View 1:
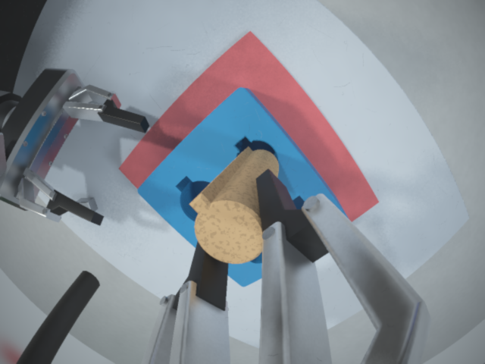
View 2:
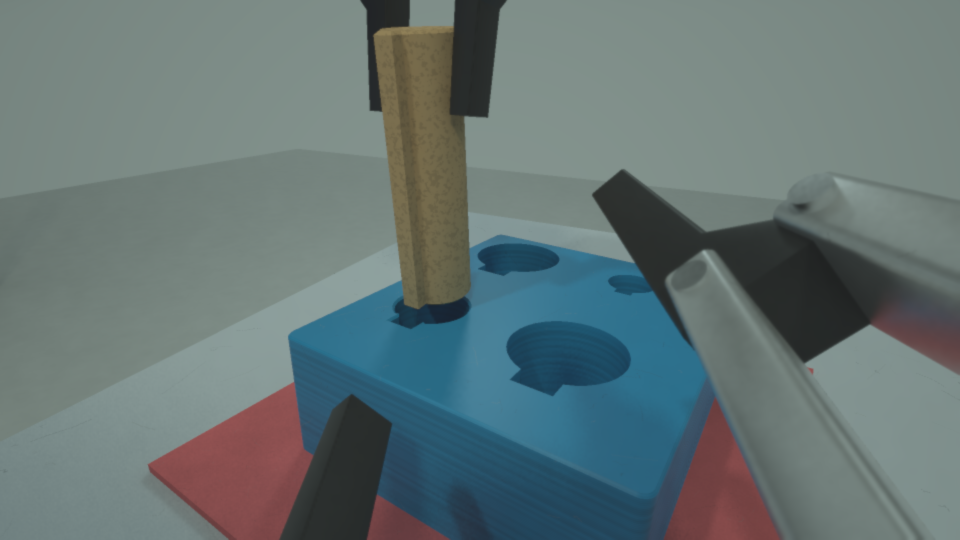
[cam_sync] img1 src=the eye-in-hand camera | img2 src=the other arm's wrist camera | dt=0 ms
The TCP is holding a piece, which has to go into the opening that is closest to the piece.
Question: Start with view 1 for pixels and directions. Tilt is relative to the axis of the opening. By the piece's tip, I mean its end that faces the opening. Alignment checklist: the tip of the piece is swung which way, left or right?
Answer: right
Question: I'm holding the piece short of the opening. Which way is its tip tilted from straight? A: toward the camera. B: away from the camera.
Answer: B
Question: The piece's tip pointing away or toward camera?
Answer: away
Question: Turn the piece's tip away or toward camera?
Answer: toward
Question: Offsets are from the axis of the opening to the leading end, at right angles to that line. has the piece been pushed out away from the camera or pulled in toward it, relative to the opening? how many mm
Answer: pushed out away from the camera, 3.5 mm
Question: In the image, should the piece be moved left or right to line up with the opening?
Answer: Left
